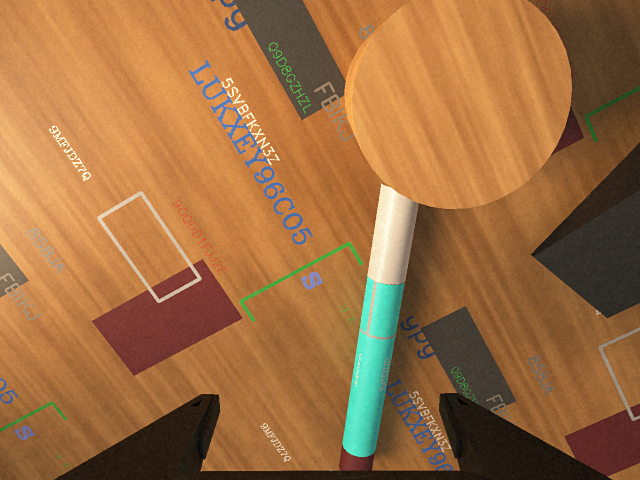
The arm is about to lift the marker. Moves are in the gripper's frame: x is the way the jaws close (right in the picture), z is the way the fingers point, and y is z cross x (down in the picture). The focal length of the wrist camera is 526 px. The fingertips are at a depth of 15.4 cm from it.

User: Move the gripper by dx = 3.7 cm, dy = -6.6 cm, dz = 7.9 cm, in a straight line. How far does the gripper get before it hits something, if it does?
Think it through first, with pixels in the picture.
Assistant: Path of the gripper's tip: [329, 401] to [421, 139]
Height above the table: 8.6 cm to 0.7 cm
After 9.0 cm, the body of the gripper hits the cylinder at [430, 206].
Answer: About 9.0 cm

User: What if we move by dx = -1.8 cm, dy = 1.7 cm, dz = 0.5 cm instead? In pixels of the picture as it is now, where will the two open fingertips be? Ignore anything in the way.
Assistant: [170, 439] and [376, 439]

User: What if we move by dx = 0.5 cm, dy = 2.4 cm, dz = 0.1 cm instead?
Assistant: [241, 468] and [449, 467]

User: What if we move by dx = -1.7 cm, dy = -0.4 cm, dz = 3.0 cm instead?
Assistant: [187, 339] and [372, 338]
